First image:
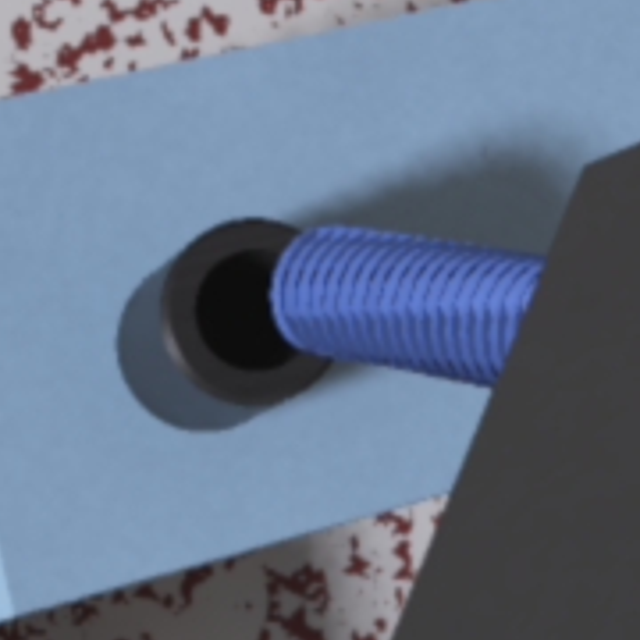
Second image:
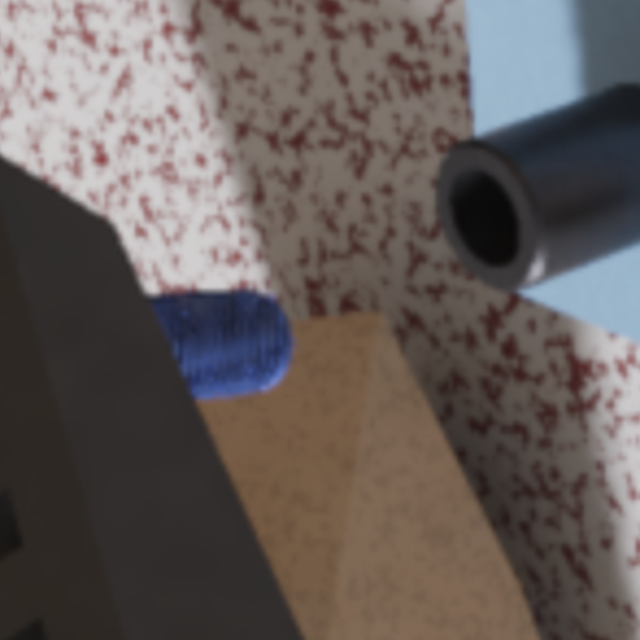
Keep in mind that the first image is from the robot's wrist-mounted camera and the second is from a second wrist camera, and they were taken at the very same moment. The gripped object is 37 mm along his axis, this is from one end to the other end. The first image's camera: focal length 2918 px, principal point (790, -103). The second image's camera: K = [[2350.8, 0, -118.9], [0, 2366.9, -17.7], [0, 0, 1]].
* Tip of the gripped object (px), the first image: (321, 287)
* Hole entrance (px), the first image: (256, 310)
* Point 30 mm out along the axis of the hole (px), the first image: (406, 211)
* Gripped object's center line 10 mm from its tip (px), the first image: (466, 313)
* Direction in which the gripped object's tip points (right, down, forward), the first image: [-0.73, -0.02, 0.68]
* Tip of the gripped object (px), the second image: (250, 339)
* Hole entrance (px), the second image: (484, 218)
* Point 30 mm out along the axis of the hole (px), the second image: (70, 372)
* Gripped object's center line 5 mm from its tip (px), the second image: (202, 344)
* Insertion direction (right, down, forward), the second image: [0.87, -0.24, 0.42]
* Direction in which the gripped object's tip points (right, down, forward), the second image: [0.66, 0.07, 0.75]
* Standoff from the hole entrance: 18.7 mm
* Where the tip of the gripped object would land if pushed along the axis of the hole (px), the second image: (500, 244)
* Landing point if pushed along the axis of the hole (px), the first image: (237, 340)
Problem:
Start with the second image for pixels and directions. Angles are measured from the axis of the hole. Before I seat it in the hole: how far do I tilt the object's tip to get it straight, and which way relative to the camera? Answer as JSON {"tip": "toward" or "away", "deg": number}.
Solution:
{"tip": "toward", "deg": 28}
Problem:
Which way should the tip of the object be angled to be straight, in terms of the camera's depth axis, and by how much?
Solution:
Toward the camera, 28°
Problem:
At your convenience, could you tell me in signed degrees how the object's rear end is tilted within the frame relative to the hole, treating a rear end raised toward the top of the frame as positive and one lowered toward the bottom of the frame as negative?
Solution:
+8°
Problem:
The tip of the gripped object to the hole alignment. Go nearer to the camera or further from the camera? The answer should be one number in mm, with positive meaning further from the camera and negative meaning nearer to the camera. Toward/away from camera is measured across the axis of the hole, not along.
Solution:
0.5
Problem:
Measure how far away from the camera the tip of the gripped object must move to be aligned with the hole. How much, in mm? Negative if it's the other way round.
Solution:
0.5
